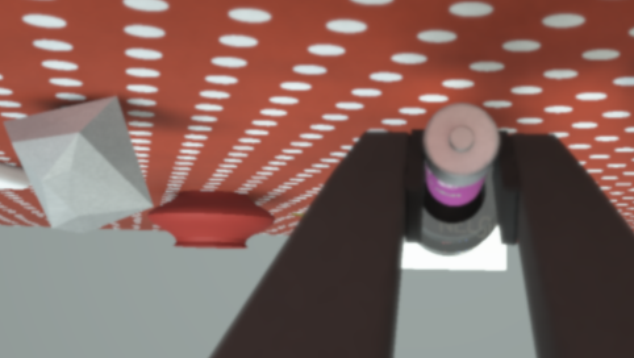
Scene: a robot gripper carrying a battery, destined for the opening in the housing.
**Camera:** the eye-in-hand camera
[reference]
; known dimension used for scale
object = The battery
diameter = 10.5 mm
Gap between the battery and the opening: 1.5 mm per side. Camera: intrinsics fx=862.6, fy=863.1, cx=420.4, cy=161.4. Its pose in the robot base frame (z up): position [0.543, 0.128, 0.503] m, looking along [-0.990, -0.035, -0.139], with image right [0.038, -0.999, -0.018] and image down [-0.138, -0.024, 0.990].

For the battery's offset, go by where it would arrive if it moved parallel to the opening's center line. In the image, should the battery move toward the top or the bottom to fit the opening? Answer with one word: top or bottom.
bottom
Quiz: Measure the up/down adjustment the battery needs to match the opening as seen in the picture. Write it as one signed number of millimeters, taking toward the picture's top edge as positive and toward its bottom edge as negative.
-1.4 mm
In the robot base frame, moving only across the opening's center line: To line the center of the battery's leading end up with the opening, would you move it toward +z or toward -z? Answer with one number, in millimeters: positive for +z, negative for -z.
1.4
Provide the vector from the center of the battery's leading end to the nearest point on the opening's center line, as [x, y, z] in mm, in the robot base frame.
[0.0, 0.3, 1.4]
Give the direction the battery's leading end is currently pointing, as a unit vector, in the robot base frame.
[-1.00, -0.05, 0.00]
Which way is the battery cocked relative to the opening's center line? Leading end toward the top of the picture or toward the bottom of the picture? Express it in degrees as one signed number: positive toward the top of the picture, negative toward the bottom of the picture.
0
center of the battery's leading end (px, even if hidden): (454, 177)
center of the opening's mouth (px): (452, 190)
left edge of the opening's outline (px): (418, 190)
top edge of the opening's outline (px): (452, 156)
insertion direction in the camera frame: [0.02, 0.14, 0.99]
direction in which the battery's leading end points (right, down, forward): [0.02, 0.14, 0.99]
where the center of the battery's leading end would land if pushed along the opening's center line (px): (453, 183)
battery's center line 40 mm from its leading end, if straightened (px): (460, 144)
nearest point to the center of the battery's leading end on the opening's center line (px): (453, 185)
